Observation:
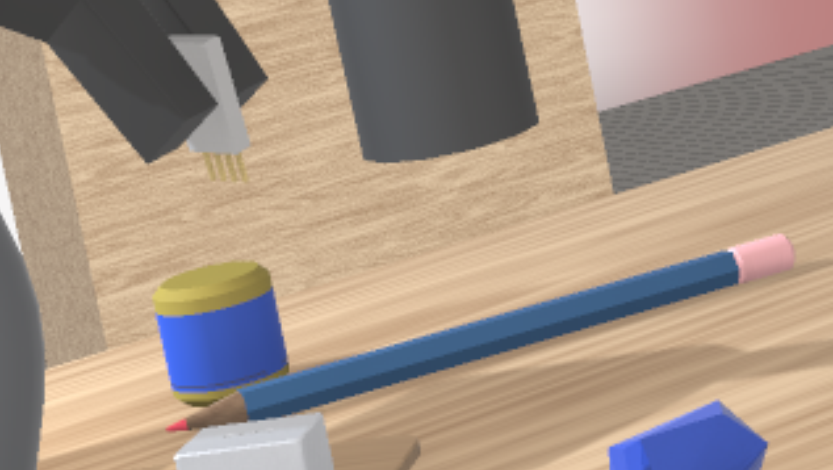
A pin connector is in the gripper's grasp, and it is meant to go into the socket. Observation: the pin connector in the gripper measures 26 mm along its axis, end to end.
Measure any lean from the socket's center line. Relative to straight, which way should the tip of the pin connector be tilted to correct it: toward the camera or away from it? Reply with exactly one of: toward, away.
toward
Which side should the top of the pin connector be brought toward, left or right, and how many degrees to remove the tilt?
Right, 4°
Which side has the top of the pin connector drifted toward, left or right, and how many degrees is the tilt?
Left, 4°
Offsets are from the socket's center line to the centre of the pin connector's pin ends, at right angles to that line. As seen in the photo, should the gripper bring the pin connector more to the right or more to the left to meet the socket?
It should bring it more to the left.
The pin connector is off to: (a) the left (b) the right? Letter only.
b
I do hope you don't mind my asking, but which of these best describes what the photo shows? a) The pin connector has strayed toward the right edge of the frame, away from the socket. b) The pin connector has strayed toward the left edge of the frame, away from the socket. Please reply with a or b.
a
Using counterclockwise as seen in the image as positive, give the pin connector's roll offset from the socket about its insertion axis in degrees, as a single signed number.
-27
